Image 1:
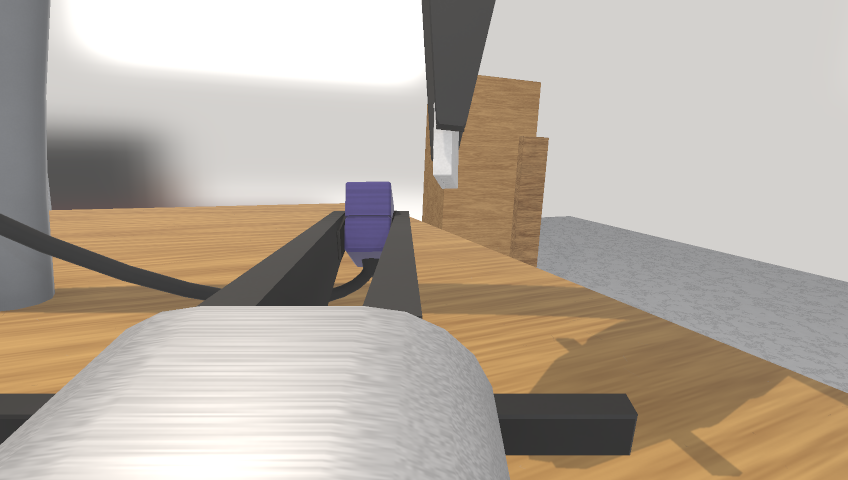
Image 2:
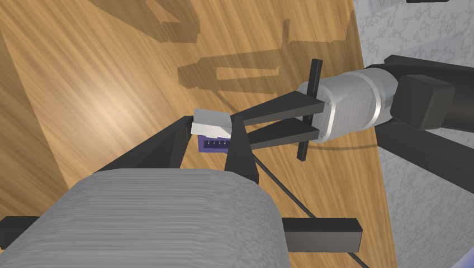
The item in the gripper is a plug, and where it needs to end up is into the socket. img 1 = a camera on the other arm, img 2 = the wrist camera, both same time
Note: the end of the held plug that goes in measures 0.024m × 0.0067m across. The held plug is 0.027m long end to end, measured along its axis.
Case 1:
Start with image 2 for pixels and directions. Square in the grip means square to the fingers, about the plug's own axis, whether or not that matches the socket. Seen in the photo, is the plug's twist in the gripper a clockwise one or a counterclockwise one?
It's a clockwise twist.
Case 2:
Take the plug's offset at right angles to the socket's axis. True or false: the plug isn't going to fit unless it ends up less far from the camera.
False
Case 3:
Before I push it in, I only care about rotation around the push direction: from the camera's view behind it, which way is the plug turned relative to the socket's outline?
Clockwise
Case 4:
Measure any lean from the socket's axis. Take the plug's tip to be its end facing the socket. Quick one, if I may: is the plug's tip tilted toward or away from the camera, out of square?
Away
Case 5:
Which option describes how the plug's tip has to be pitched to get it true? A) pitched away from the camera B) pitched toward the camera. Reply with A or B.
B
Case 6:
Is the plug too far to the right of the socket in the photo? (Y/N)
N
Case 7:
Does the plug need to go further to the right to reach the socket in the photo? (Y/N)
Y
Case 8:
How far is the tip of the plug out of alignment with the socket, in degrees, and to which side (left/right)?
6 degrees, left
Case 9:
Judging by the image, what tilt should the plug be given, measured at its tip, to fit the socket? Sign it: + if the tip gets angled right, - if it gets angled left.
6°
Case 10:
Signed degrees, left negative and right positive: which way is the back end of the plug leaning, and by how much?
+6°
